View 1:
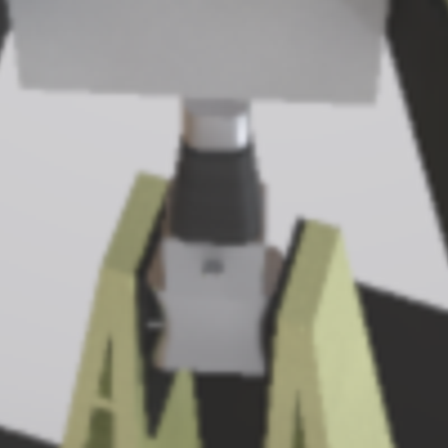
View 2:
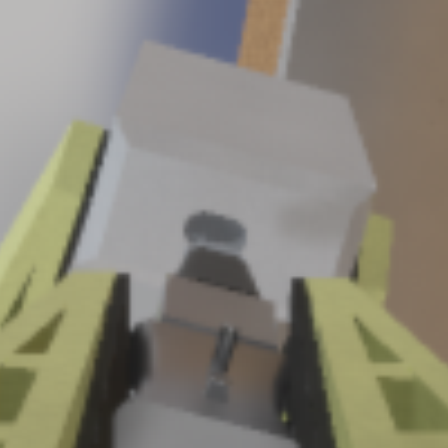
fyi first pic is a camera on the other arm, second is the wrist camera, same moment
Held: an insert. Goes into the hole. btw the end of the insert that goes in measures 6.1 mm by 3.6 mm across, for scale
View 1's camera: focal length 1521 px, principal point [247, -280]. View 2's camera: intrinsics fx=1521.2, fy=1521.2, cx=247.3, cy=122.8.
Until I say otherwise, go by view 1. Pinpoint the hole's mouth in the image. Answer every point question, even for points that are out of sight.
[215, 35]
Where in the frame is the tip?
[215, 100]
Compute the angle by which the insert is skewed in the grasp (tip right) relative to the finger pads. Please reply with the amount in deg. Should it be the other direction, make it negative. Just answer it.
-0.5
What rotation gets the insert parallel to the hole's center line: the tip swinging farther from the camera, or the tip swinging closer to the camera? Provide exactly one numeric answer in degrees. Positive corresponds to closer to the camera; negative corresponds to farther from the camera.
0.0
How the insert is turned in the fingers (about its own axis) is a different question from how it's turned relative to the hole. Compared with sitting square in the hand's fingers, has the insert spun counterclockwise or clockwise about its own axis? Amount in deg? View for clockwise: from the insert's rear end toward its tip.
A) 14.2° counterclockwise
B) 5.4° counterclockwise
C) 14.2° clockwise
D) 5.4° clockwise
C
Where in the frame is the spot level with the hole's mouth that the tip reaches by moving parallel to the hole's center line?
[215, 33]
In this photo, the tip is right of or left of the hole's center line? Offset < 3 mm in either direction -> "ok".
ok
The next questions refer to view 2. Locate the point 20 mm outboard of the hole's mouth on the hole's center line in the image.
[212, 298]
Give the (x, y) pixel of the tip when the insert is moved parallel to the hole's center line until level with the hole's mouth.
[215, 232]
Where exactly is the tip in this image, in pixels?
[214, 260]
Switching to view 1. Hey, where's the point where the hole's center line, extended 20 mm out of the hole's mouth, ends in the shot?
[215, 171]
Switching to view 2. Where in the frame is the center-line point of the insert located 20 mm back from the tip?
[210, 334]
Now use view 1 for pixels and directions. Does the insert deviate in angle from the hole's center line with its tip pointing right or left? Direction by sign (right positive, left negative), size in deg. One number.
0.0
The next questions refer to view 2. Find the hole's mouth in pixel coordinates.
[215, 233]
